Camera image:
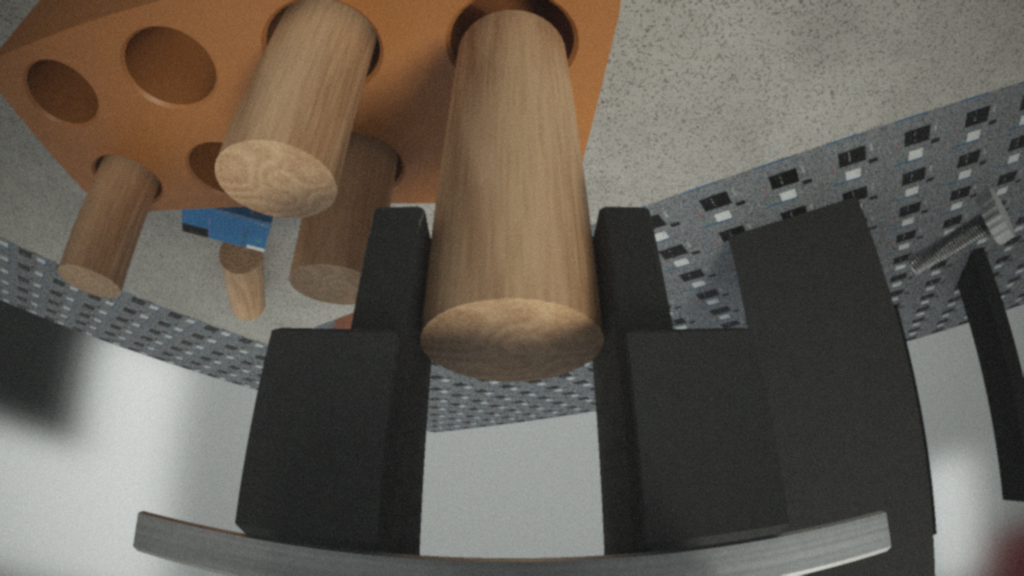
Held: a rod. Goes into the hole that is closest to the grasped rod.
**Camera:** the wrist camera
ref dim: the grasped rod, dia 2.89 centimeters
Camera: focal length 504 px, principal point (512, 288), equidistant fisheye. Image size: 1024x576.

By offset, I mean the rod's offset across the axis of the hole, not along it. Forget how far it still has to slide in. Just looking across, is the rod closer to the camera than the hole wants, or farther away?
farther away
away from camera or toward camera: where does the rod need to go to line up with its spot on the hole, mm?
toward camera, 3 mm
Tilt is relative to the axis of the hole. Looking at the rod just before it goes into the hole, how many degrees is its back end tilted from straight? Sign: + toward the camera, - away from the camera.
+7.6°
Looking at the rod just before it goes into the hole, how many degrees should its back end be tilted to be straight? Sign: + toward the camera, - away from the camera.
-7.6°
